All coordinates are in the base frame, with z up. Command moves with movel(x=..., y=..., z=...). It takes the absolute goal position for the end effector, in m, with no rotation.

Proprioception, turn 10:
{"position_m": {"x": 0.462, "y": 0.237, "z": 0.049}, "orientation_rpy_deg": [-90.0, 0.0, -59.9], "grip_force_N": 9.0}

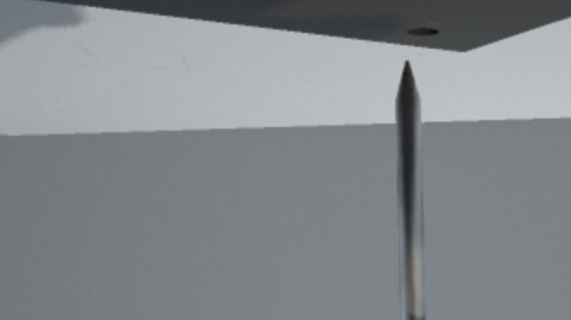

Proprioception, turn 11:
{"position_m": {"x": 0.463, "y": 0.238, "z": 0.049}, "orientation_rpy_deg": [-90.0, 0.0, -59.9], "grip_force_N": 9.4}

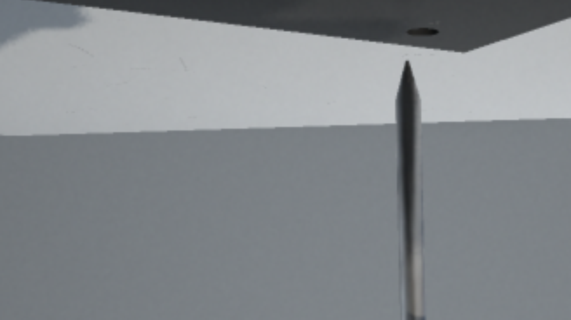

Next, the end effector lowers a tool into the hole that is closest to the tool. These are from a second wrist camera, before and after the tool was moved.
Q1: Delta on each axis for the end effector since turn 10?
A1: {"x": 0.001, "y": 0.001, "z": 0.000}
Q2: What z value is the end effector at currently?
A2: 0.049
